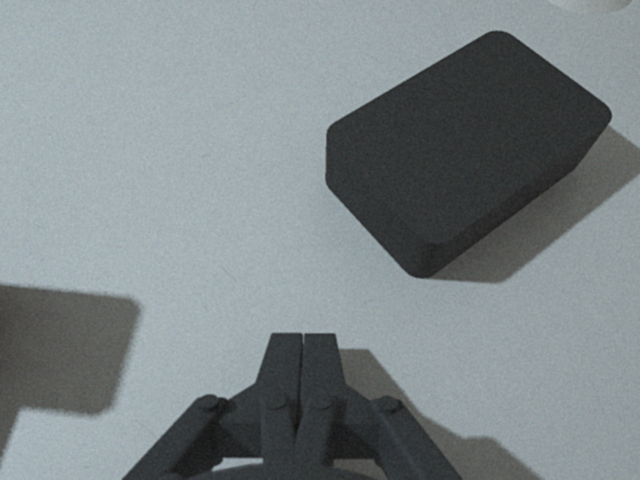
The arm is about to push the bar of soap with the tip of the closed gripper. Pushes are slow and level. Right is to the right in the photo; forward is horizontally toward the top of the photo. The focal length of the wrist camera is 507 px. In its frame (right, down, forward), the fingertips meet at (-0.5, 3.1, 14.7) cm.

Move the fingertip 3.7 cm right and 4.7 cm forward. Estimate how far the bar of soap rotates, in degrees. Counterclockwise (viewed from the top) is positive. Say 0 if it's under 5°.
0

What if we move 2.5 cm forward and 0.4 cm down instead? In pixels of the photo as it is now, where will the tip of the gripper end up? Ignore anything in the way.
(305, 274)
